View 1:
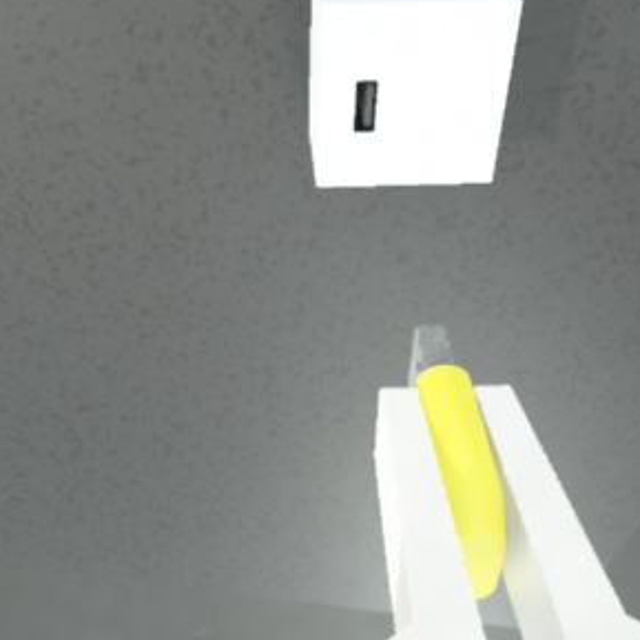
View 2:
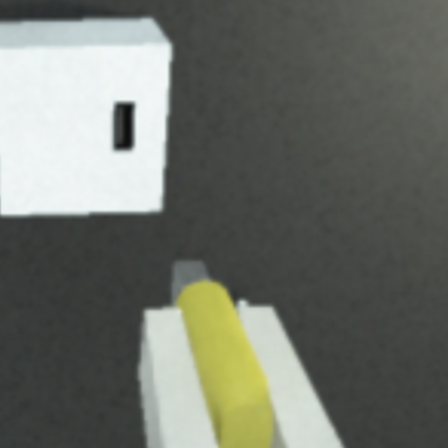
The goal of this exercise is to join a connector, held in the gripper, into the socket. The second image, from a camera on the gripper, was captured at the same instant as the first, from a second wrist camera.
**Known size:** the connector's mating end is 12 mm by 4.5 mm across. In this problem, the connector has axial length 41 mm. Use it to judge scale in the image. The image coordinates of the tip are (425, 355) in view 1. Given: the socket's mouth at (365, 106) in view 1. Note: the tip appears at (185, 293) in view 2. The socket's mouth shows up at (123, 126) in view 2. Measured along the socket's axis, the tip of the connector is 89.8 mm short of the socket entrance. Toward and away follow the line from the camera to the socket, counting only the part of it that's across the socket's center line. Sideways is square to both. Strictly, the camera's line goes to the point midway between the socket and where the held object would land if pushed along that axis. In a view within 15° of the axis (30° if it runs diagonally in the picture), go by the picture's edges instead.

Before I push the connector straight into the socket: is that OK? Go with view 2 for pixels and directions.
Yes. It's lined up and straight, so slide it straight in.
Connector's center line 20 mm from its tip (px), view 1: (446, 445)
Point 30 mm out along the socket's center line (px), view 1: (380, 170)
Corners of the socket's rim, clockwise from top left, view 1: (356, 80), (378, 80), (374, 132), (353, 132)
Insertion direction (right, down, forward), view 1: [-0.02, -0.67, 0.74]
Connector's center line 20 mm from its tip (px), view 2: (210, 357)
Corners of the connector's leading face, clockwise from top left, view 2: (173, 260), (201, 259), (196, 324), (169, 325)
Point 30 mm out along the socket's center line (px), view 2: (138, 167)
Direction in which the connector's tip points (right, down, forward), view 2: [-0.02, -0.49, 0.87]
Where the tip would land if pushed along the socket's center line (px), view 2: (123, 127)
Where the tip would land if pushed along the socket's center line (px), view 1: (365, 106)
